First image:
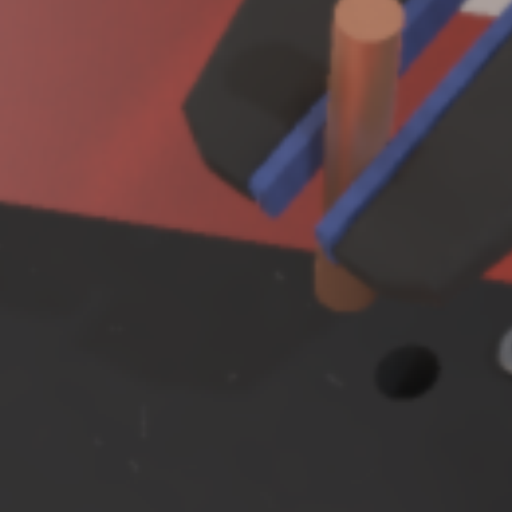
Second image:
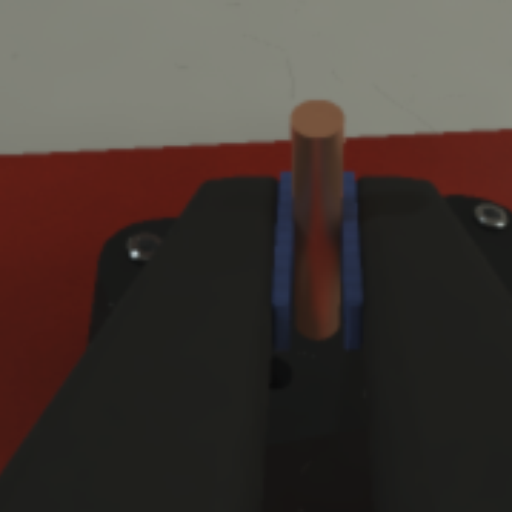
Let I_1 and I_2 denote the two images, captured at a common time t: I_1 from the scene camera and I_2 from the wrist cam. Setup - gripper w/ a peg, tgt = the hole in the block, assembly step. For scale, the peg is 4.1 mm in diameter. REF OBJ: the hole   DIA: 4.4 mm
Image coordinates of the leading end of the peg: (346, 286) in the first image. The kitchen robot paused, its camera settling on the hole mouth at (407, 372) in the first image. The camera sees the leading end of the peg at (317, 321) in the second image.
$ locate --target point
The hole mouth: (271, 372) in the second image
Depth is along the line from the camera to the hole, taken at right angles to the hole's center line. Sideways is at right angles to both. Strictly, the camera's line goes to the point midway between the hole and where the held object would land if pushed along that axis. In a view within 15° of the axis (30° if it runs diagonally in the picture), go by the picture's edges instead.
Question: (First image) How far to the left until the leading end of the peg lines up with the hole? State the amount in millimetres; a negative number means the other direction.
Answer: -1.5
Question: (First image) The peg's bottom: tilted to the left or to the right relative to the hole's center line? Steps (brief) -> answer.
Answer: Bottom at (346, 286)
20 mm back along its center line: (362, 89)
If it were straight, that would be at (265, 96)
The difference has a component of 92.5 px to the right
At about 16.7 px/mm, that's 92.5 / 16.7 = 5.5 mm
Its top leans asin(5.5 / 20) = 16° that way, so its bottom points to the left
Final answer: Left
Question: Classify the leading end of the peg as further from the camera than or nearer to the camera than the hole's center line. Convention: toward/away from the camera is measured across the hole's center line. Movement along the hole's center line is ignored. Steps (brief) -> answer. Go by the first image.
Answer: The first image: bottom at (346, 286), hole at (407, 372)
The second image: bottom at (317, 321), hole at (271, 372)
Let g be the gap along the axis, d the offset away from the first image's camera, and s the offset to the right in the first image
s ≈ -1.5 mm
In the first image it looks 6.7 mm out along the axis: 0.61 g + 0.8 d = 6.7
In the second image it looks 5.7 mm out along the axis: 0.69 g - 0.24 d - 0.68 s = 5.7
Solving: g = 7.7 mm, d = 2.5 mm
Final answer: Further
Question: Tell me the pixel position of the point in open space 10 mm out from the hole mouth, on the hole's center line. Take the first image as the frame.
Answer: (370, 284)
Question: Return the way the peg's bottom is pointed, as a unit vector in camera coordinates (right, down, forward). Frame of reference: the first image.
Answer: [-0.17, 0.65, 0.74]
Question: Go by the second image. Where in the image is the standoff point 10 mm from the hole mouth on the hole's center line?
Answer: (291, 298)
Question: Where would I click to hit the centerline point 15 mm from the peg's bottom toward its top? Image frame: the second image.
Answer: (317, 219)
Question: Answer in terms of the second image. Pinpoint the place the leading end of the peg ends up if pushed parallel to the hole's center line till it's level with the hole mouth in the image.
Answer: (300, 376)
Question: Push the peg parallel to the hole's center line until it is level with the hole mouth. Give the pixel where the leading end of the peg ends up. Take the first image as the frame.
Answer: (374, 353)
